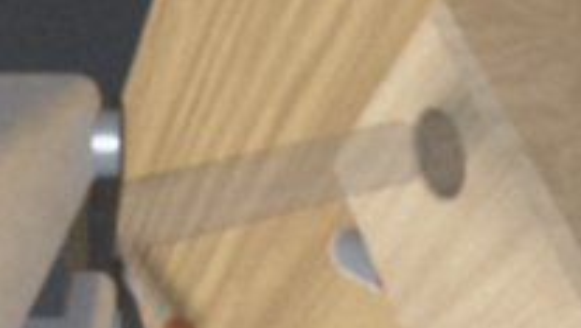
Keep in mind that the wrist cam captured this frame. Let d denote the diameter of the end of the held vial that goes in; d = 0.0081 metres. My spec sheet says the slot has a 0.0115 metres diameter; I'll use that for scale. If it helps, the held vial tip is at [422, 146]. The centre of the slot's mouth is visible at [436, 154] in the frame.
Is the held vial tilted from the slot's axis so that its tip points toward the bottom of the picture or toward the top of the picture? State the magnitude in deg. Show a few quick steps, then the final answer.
Tip at [422, 146]
30 mm back along its center line: [223, 193]
If it were straight, that would be at [212, 176]
The difference has a component of 18.6 px toward the bottom of the picture
At about 8.44 px/mm, that's 18.6 / 8.44 = 2.2 mm
Its tail end leans asin(2.2 / 30) = 4° that way, so its tip points toward the top of the picture
=> Up, 4 degrees
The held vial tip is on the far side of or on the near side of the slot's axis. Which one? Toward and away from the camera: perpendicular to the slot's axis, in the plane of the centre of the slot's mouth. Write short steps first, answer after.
Tip at [422, 146], slot at [436, 154]
Gap along the axis ≈ 0.2 mm
Pushed straight in, it lands at [424, 146]
Its miss has a component of 11.0 px to the far side
Scale that way ≈ 4.2 px/mm
Offset = 11.0 / 4.2 = 2.6 mm
=> Far side
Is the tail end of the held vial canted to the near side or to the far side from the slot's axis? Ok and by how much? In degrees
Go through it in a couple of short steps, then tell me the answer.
If it were straight, the held vial would be seen about 58° from end-on
It's seen about 53° from end-on
Its tail end leans 58 - 53 = 5° to the near side, so its tip points to the far side
=> Near side, 5 degrees
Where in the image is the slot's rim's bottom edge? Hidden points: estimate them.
[445, 199]
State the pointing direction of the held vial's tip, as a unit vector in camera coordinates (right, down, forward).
[0.90, -0.11, 0.43]
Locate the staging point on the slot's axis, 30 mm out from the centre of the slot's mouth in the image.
[223, 185]
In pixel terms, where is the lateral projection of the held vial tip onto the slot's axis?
[435, 154]
